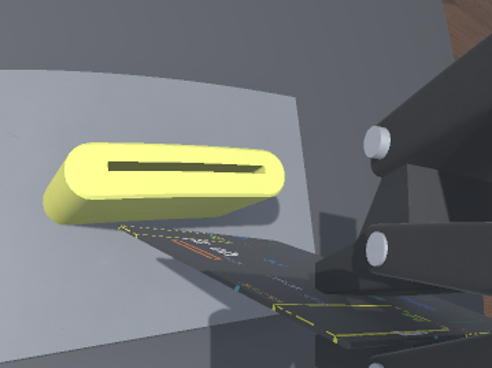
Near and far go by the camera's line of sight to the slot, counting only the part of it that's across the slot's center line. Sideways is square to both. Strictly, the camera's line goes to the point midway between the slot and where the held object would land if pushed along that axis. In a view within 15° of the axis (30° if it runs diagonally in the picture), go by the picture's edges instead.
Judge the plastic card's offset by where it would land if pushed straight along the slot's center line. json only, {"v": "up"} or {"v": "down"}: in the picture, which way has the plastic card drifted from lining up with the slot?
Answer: {"v": "down"}

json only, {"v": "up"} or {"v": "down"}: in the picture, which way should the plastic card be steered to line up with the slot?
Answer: {"v": "up"}

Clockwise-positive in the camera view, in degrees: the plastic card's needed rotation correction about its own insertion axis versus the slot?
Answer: -8°

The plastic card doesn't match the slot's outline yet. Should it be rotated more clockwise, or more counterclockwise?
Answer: It should be rotated more counterclockwise.

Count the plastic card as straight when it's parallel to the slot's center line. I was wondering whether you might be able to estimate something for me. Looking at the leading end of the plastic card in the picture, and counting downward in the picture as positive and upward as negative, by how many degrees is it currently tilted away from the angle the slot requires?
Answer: -18°

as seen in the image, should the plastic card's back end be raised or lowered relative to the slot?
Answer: it should be raised.

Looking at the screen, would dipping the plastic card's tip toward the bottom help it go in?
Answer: Yes
